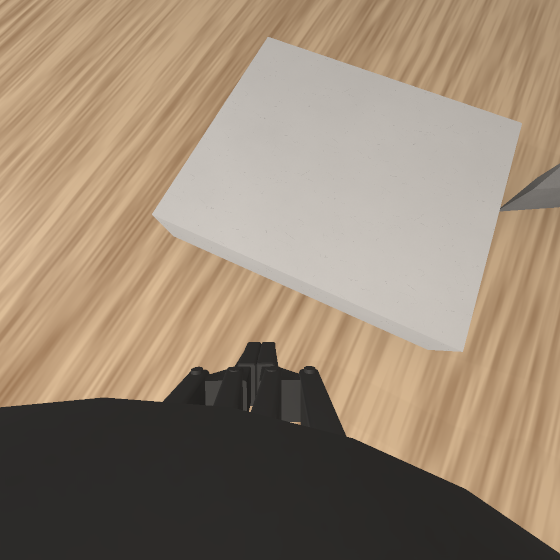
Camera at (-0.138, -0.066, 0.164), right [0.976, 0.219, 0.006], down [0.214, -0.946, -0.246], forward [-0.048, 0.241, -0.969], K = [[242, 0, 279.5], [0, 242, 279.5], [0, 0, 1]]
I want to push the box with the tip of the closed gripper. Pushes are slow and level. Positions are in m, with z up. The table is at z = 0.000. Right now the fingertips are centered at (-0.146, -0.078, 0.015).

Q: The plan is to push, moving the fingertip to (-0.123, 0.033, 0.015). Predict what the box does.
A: It slides along with almost no turn.

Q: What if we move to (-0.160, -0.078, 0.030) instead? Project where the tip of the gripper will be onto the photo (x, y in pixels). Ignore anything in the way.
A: (233, 354)

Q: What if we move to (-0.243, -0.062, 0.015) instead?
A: (115, 295)

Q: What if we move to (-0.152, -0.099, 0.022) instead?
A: (240, 397)
